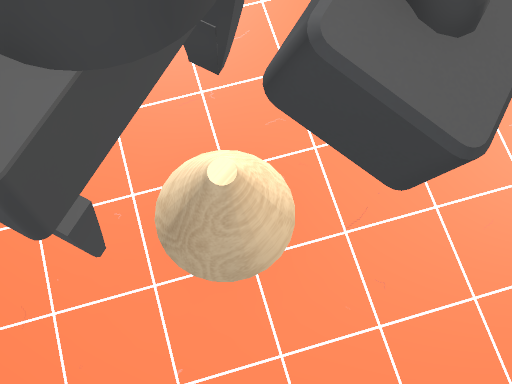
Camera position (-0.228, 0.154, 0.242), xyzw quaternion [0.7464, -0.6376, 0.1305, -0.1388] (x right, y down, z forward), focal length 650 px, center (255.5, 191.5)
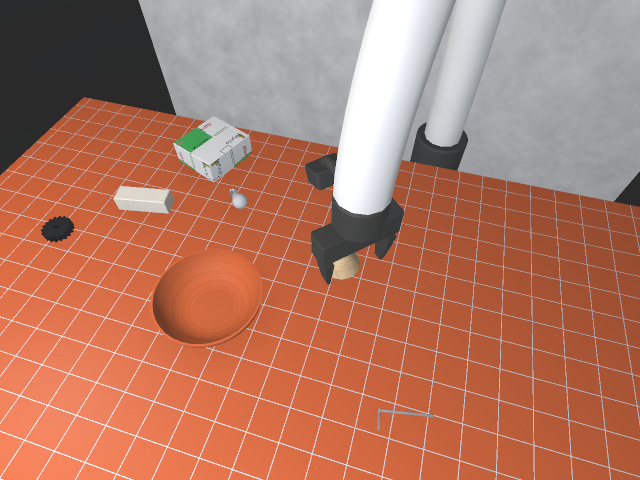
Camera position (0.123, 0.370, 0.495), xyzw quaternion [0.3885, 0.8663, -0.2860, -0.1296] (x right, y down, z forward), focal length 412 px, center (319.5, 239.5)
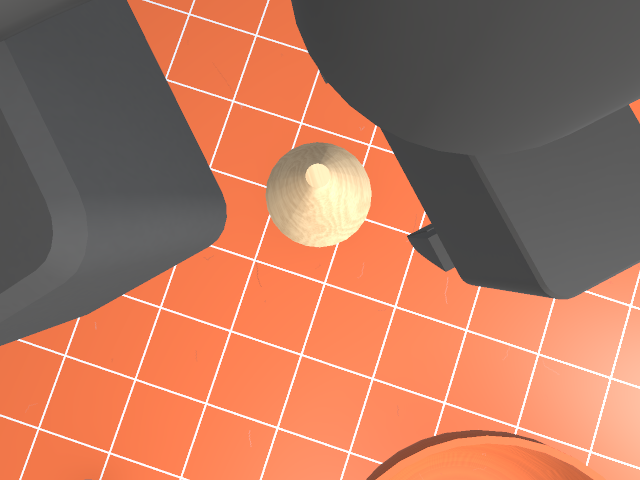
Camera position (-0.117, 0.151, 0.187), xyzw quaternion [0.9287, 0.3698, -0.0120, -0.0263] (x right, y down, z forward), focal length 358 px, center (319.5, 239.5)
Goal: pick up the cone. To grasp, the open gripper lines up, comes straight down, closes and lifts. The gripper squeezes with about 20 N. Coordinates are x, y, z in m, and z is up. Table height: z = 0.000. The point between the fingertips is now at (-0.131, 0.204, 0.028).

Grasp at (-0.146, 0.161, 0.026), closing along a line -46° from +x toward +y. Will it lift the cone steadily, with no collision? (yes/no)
no
